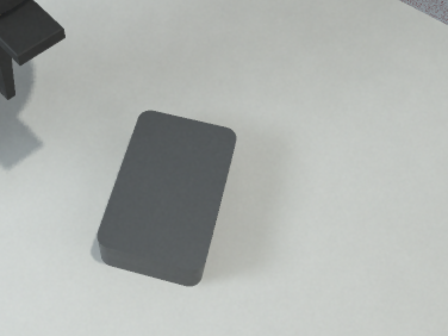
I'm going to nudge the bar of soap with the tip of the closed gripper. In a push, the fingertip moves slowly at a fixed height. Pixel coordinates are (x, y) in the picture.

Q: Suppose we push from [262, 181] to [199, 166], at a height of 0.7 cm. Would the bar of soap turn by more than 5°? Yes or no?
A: Yes

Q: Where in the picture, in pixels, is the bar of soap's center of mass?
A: [169, 195]

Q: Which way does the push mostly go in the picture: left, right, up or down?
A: left
